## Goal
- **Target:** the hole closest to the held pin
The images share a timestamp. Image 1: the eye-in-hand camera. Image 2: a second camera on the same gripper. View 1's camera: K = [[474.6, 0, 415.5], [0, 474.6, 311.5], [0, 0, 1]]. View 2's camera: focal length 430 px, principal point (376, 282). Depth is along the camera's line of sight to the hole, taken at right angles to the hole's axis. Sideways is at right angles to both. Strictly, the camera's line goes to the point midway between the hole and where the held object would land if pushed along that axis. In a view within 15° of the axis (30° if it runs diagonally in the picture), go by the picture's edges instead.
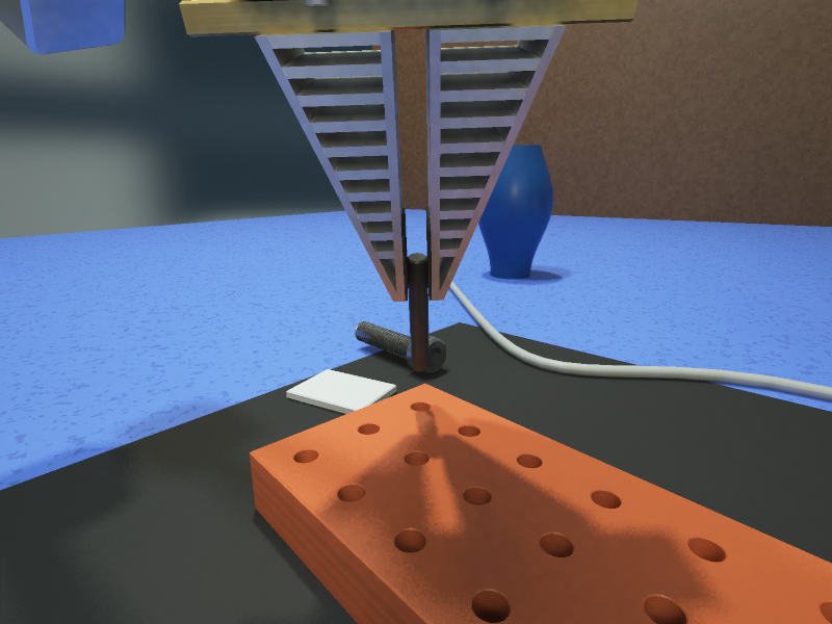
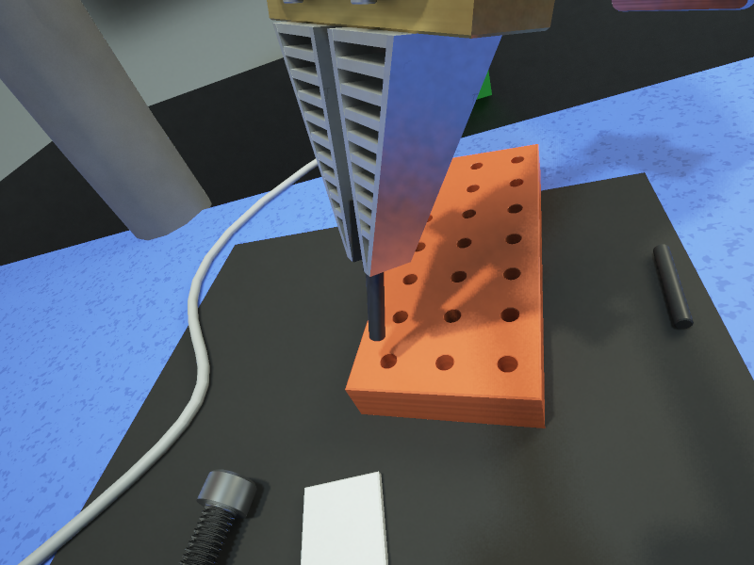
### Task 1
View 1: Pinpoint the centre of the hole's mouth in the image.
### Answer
(420, 406)

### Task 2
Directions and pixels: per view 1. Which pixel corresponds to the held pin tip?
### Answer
(420, 366)

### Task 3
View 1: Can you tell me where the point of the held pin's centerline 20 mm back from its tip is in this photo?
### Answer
(418, 317)

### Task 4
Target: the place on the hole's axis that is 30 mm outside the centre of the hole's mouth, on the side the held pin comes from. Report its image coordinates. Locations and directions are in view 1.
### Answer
(420, 321)

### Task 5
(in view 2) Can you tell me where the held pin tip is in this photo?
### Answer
(377, 336)

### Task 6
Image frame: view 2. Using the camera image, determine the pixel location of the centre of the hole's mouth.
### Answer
(388, 360)

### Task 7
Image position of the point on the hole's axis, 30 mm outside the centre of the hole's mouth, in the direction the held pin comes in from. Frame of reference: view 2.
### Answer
(362, 309)

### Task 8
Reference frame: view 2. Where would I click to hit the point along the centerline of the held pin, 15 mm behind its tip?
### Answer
(376, 303)

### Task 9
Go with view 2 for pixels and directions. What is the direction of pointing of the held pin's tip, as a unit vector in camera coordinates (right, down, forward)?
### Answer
[0.03, 0.83, 0.56]

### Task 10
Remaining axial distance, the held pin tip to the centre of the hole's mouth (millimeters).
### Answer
14.6 mm

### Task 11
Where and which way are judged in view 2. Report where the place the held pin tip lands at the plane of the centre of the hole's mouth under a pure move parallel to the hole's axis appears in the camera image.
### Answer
(389, 360)

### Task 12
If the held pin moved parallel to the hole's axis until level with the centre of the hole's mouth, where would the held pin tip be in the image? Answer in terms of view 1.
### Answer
(420, 406)

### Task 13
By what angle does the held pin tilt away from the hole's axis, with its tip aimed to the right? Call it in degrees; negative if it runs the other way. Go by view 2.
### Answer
-18

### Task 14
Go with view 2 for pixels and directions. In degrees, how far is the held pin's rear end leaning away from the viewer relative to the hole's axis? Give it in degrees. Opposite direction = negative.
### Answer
+3
